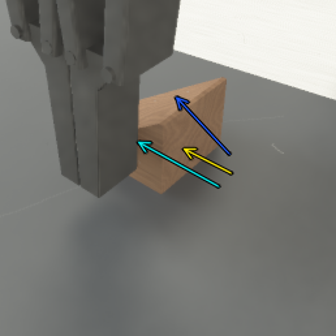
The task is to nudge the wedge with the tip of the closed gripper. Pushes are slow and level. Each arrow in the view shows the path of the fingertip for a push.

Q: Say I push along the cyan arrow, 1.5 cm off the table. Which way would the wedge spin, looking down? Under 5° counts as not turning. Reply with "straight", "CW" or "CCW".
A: CW
